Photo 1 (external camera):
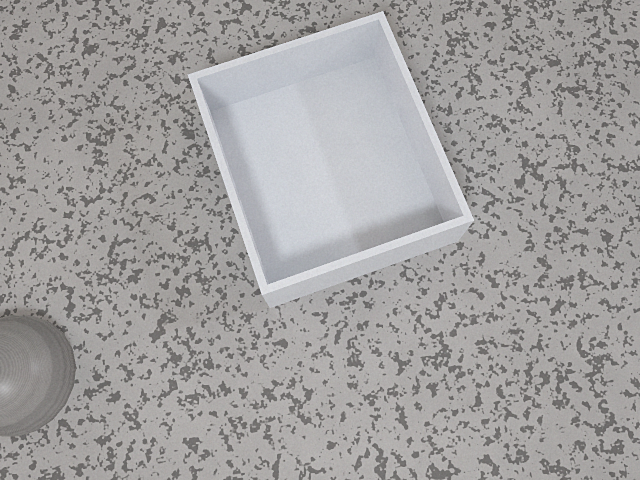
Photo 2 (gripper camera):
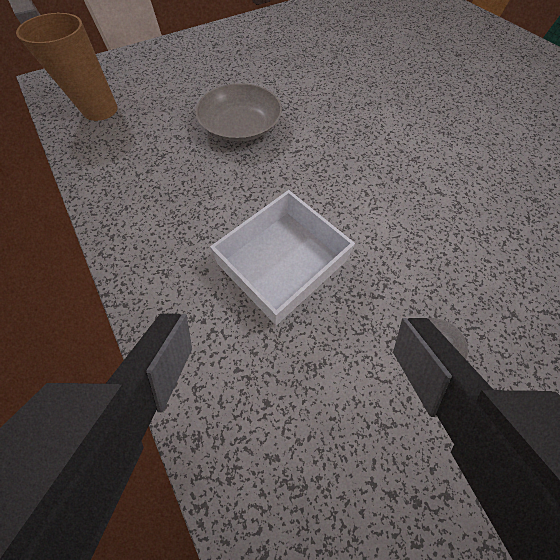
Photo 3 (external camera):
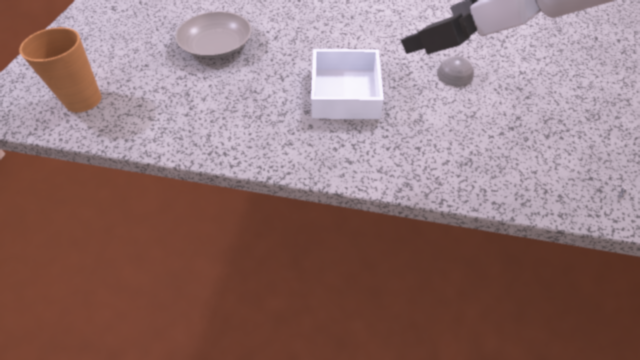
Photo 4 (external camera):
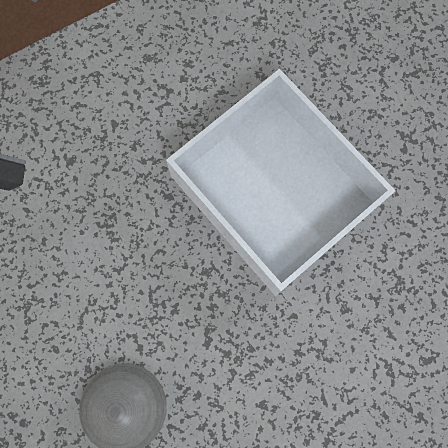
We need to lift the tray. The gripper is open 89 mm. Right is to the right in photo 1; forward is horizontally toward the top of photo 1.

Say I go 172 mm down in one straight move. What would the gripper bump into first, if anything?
Nothing
